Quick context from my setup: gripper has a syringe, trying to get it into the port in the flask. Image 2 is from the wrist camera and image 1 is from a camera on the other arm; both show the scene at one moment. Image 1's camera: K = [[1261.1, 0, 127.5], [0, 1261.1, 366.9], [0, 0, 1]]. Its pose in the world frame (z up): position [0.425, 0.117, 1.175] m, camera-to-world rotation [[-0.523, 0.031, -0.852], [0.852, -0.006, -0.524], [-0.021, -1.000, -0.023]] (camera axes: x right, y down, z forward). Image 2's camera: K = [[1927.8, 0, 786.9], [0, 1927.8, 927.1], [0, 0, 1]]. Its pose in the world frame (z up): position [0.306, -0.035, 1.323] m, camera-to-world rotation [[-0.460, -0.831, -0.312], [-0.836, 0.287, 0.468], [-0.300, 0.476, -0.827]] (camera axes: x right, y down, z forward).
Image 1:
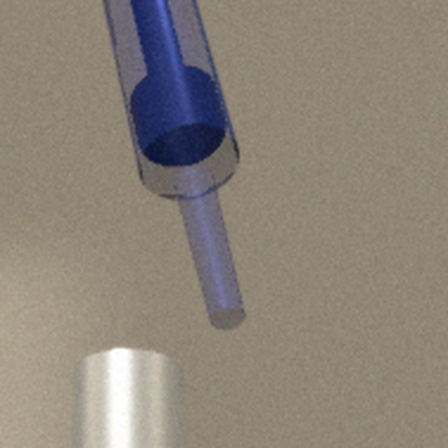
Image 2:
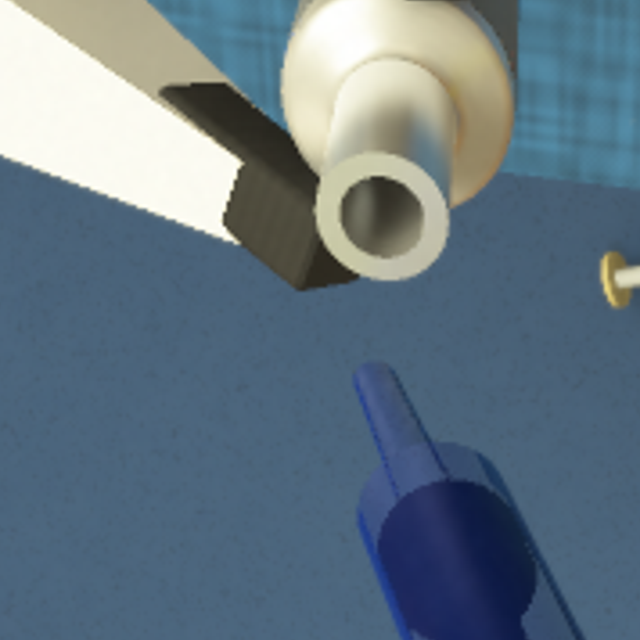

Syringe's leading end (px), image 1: [227, 318]
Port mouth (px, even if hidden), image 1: [128, 373]
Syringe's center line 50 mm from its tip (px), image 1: [153, 17]
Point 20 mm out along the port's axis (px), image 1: [128, 199]
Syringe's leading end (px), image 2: [375, 380]
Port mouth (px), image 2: [382, 217]
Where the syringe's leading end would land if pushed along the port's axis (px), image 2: [381, 337]
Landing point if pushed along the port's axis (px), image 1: [230, 388]
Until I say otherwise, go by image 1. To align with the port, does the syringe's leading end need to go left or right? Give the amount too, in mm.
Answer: Left, 10 mm
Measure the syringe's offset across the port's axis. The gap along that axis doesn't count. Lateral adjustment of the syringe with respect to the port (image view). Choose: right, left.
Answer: Left
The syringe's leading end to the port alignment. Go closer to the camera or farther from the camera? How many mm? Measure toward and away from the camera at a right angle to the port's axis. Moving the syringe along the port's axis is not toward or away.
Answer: Closer, 4 mm
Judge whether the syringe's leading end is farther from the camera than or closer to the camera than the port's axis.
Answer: Farther
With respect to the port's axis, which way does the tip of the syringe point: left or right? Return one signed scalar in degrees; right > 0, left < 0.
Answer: +8.7
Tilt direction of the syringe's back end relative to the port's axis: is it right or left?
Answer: Left
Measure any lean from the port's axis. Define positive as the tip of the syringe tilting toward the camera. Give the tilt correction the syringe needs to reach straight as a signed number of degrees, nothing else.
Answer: -12.2
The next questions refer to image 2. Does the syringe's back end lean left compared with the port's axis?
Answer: No
